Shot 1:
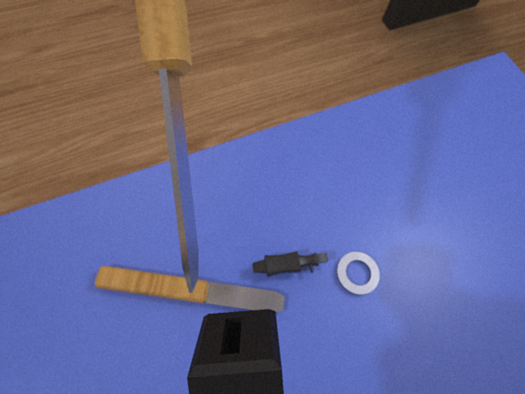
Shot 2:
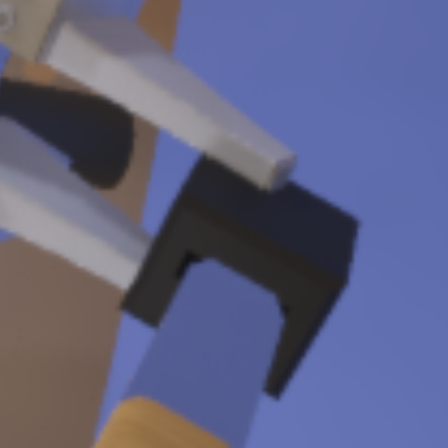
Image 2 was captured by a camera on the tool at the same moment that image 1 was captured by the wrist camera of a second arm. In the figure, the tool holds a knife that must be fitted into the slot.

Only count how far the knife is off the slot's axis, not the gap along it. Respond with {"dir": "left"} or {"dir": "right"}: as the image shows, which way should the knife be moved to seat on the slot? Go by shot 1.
{"dir": "right"}
